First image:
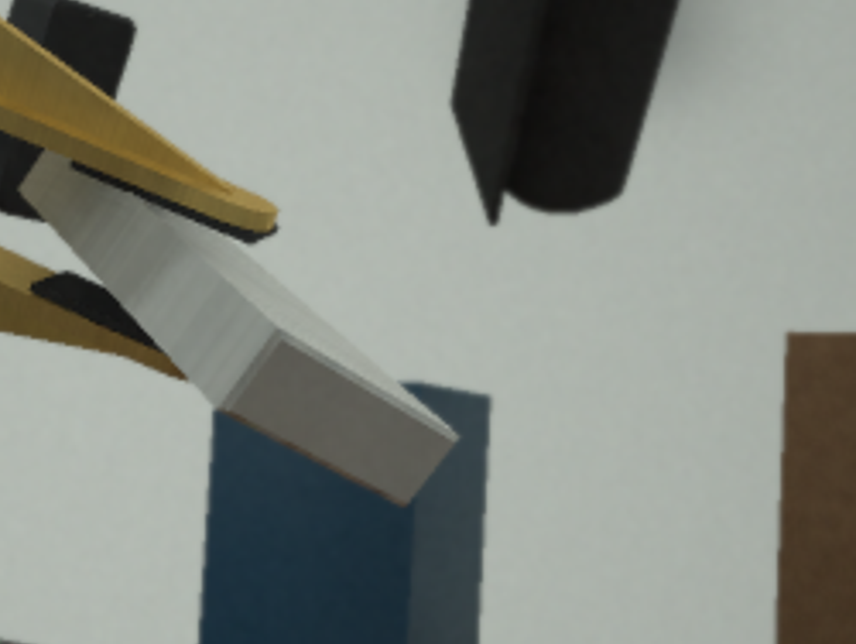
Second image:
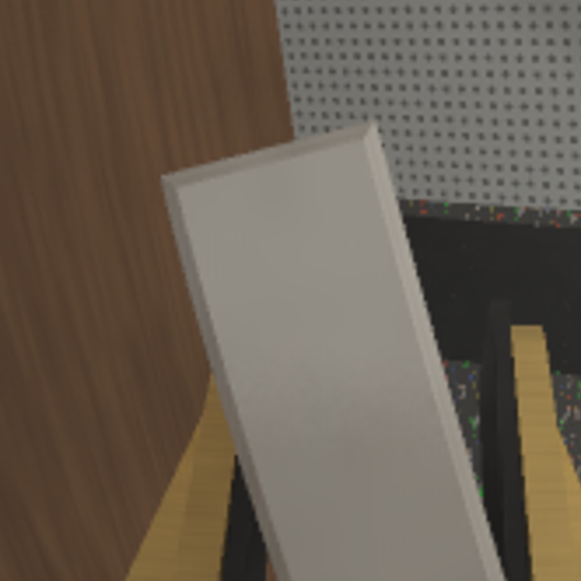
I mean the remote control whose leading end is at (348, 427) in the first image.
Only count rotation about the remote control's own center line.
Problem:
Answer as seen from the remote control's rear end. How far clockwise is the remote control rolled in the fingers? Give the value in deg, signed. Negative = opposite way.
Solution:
-17
